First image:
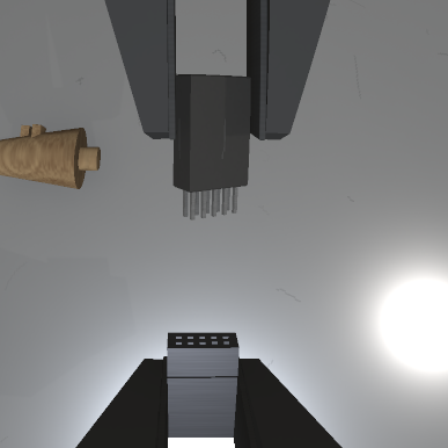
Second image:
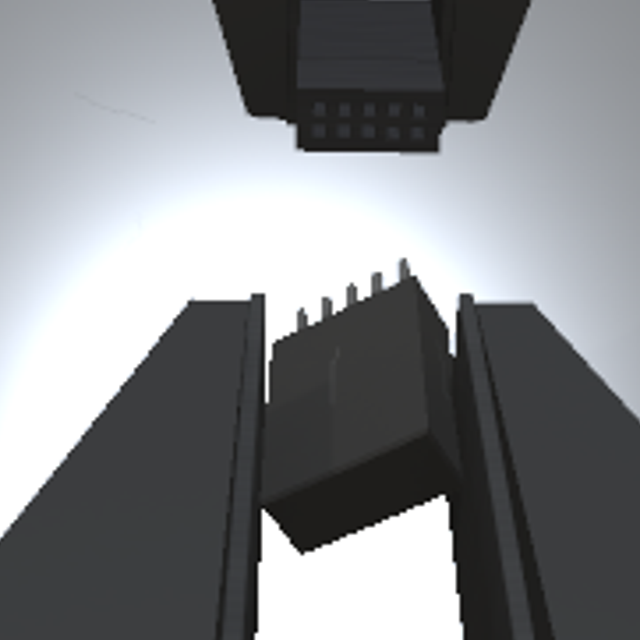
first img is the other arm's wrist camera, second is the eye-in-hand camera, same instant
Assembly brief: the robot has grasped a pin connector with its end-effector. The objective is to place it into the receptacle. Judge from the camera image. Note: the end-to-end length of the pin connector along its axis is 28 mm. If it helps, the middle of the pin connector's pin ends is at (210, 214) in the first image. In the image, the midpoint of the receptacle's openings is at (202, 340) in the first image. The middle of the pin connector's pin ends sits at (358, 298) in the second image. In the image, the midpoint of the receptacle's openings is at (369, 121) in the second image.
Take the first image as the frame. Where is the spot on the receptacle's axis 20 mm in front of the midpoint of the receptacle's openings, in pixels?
(204, 248)
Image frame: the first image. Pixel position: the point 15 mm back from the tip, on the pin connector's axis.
(212, 140)
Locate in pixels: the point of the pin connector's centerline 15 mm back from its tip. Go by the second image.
(360, 395)
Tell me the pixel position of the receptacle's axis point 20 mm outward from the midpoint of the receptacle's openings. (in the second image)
(374, 226)
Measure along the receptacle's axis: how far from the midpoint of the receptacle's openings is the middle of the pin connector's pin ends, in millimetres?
26.2 mm
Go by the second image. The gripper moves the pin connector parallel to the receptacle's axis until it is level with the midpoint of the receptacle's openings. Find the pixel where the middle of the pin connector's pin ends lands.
(355, 151)
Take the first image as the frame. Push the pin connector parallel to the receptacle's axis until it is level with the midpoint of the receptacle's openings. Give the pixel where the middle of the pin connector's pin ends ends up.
(208, 332)
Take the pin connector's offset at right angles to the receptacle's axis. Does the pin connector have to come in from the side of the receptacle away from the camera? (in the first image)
Yes
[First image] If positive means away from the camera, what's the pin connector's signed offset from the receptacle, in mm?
+3.7 mm
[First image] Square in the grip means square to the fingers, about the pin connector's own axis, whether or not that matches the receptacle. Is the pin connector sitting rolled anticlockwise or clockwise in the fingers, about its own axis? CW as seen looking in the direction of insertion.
Anticlockwise
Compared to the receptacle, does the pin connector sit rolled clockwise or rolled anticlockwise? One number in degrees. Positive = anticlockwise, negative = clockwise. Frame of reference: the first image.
+30.9
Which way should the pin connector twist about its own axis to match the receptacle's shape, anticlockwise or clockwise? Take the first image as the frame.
Clockwise
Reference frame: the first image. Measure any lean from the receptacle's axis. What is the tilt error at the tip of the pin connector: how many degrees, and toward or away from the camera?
4.3° away from the camera
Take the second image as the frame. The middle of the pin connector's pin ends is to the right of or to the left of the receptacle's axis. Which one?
Left
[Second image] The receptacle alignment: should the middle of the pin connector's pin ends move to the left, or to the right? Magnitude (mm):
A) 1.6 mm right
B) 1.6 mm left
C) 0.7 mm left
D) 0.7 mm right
A
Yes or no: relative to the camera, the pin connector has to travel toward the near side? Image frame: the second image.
Yes
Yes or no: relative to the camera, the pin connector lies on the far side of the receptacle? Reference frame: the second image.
Yes
